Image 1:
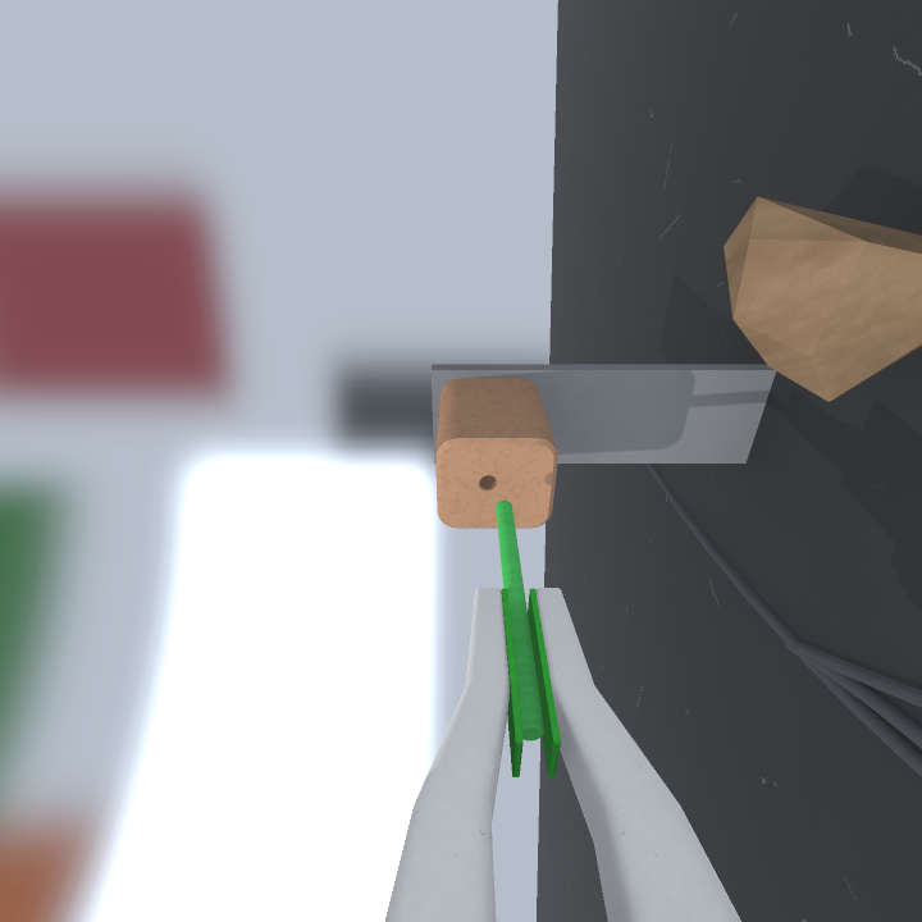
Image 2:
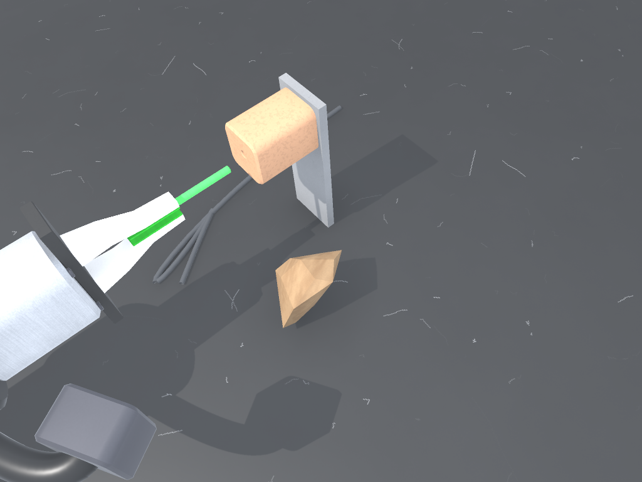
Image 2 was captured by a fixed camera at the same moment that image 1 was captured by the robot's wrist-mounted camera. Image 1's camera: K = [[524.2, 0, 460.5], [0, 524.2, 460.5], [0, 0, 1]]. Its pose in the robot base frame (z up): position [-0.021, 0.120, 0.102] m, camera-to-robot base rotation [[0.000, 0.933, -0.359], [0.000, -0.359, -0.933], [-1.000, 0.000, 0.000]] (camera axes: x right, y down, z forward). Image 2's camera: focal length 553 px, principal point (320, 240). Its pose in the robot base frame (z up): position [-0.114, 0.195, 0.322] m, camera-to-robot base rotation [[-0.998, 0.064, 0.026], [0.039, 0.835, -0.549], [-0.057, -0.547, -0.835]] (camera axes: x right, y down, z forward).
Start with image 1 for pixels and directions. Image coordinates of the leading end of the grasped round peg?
(503, 506)

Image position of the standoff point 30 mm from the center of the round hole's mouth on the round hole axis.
(494, 558)

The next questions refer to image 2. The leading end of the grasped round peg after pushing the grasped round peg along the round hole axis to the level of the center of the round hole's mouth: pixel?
(244, 158)

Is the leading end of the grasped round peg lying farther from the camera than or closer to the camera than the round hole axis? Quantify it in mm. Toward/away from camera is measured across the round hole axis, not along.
farther, 2.4 mm

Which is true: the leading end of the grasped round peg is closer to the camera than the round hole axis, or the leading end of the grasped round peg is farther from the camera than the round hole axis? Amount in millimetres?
farther, 2.4 mm

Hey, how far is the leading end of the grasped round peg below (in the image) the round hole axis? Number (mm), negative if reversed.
+2.4

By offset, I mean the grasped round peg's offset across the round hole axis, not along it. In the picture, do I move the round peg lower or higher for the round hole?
Move it higher in the picture.

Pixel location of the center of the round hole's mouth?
(243, 154)

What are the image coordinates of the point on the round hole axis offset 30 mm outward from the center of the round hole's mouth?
(198, 183)

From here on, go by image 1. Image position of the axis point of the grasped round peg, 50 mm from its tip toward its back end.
(524, 677)

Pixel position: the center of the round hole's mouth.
(488, 483)

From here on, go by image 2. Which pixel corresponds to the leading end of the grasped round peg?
(229, 168)

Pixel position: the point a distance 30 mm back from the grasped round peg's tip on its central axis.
(183, 198)

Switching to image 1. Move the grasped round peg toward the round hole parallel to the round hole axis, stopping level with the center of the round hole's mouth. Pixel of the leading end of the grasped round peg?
(501, 482)

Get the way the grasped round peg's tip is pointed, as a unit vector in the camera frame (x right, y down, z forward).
[0.00, -0.52, 0.86]
